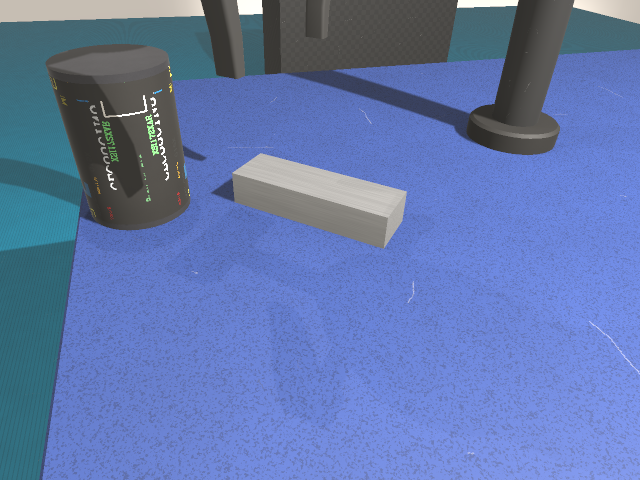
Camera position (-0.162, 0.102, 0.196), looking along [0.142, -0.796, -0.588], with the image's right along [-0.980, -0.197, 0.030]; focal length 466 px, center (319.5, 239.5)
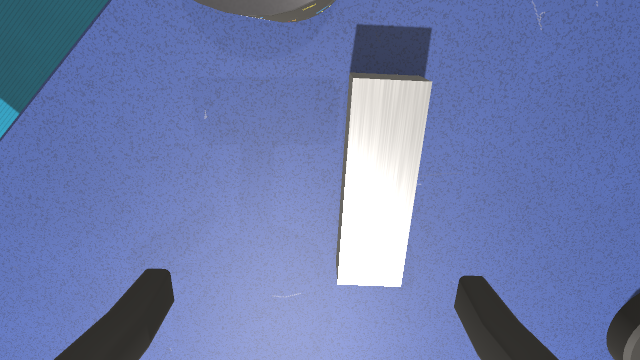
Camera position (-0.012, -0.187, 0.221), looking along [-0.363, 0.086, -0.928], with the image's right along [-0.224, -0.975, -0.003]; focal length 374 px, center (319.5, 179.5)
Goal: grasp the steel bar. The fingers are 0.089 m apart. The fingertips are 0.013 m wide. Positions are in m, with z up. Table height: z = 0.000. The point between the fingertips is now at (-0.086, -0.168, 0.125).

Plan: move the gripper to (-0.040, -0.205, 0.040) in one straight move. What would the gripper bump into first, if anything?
Nothing

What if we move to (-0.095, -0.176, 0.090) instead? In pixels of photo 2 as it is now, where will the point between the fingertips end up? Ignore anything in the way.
(338, 249)
